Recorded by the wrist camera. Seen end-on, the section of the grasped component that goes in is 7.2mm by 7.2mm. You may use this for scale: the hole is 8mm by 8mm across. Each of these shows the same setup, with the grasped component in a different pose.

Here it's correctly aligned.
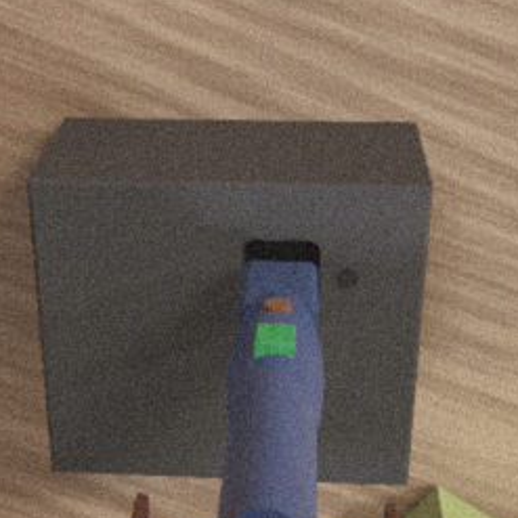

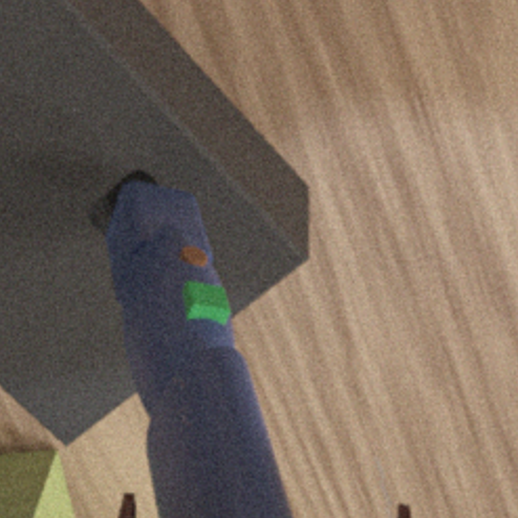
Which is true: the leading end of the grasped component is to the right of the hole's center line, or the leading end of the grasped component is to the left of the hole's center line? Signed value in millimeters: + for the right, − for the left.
1
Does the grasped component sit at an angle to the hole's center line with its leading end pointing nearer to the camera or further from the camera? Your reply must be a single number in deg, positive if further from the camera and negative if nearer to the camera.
-6.7
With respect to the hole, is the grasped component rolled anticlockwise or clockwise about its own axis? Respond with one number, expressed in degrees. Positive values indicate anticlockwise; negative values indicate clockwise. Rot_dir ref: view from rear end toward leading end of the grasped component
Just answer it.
28.8
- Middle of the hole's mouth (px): (138, 217)
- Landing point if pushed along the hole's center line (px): (153, 192)
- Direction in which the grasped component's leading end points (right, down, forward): [-0.17, -0.62, 0.76]

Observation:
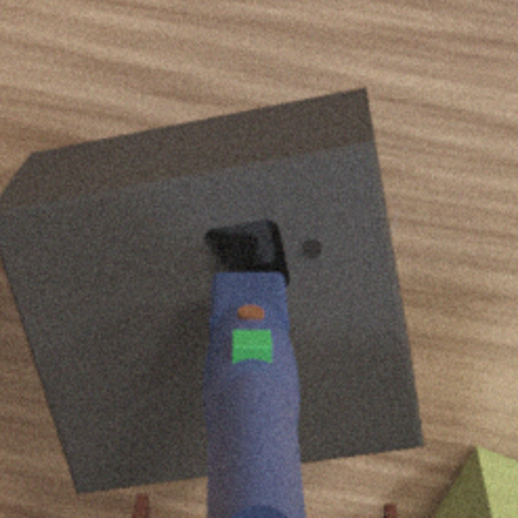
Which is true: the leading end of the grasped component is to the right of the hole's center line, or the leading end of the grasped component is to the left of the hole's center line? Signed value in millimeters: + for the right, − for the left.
1
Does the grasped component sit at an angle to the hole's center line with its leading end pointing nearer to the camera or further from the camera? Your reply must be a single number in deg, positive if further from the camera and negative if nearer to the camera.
1.2
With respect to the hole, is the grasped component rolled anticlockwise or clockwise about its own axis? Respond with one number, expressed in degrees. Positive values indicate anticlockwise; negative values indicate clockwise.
-12.3
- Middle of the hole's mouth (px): (246, 259)
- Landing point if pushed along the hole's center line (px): (249, 282)
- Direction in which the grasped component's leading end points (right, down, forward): [0.02, -0.43, 0.90]

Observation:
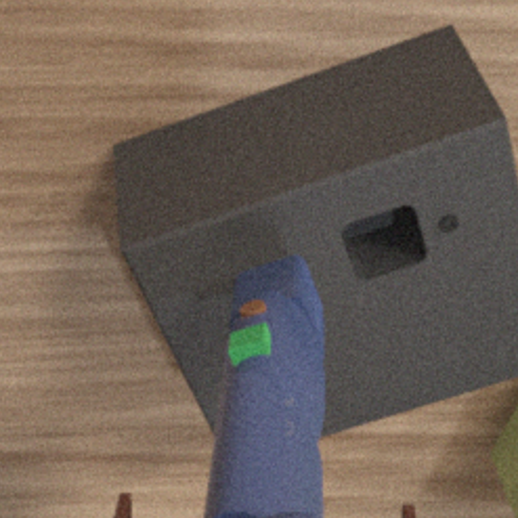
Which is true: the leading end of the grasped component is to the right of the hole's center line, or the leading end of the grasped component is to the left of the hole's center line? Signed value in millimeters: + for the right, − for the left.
-11
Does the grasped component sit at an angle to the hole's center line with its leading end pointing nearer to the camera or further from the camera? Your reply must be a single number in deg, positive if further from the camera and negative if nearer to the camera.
15.2
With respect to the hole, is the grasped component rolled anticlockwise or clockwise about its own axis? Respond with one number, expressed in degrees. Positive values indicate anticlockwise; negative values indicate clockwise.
2.3
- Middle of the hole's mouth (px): (384, 243)
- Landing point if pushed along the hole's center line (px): (272, 254)
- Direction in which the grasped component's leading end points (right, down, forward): [0.09, -0.46, 0.89]

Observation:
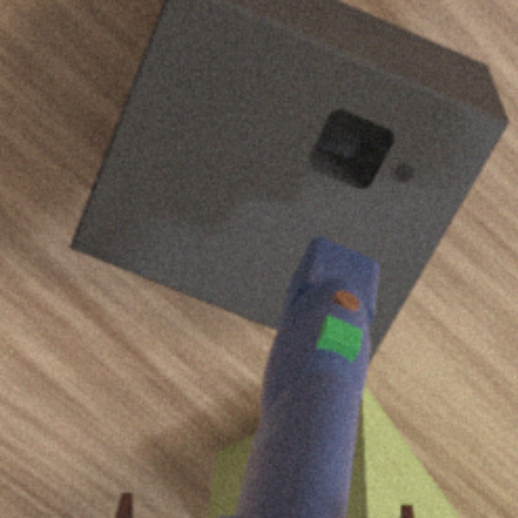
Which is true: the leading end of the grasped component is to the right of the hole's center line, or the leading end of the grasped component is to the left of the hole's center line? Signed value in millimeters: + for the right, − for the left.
-2
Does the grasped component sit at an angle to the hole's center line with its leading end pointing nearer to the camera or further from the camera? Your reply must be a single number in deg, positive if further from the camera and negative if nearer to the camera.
0.6
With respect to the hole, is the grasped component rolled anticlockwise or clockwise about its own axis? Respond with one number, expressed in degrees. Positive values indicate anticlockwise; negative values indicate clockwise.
1.1
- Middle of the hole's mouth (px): (350, 149)
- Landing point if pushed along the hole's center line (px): (333, 180)
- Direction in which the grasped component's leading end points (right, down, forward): [0.19, -0.50, 0.85]
